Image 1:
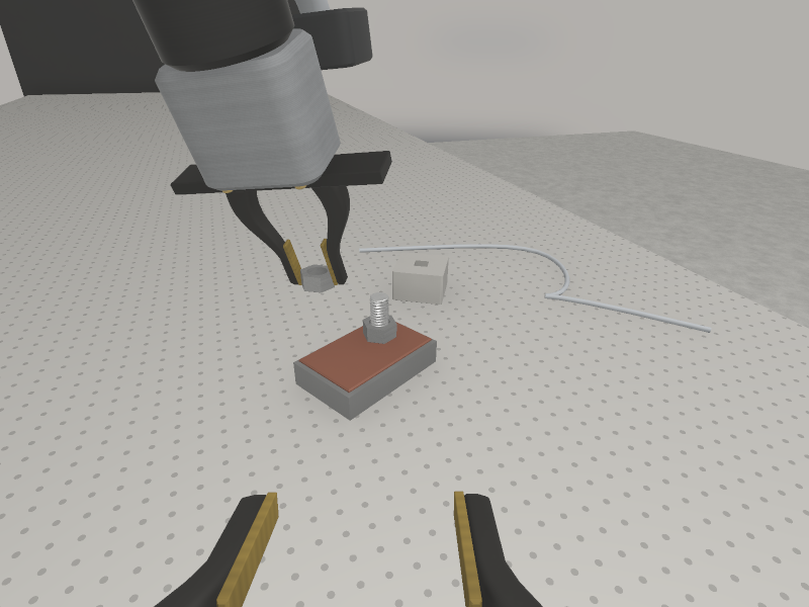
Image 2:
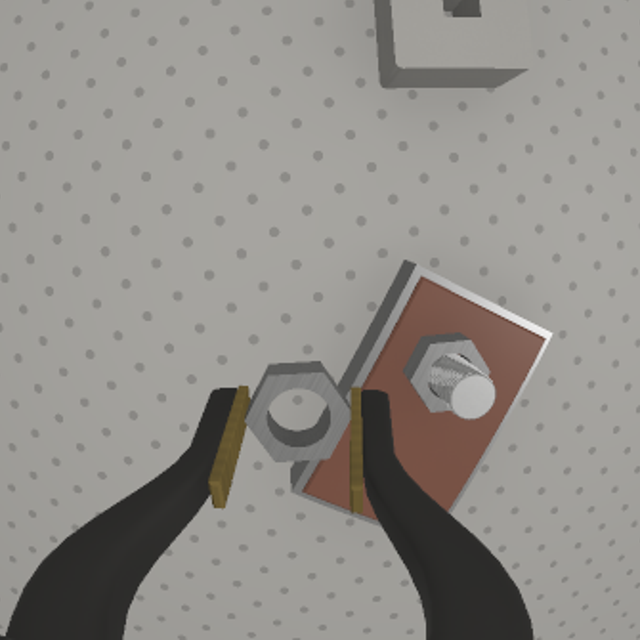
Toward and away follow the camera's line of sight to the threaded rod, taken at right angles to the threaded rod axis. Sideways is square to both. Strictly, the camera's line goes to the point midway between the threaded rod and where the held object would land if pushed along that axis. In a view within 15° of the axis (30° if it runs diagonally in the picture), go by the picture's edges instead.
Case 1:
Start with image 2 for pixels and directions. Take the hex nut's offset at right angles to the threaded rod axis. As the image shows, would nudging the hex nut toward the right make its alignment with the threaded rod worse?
No

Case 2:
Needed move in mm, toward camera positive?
-17 mm

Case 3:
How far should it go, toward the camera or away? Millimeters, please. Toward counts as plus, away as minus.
-17 mm

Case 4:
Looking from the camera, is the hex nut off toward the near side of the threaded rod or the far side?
Near side
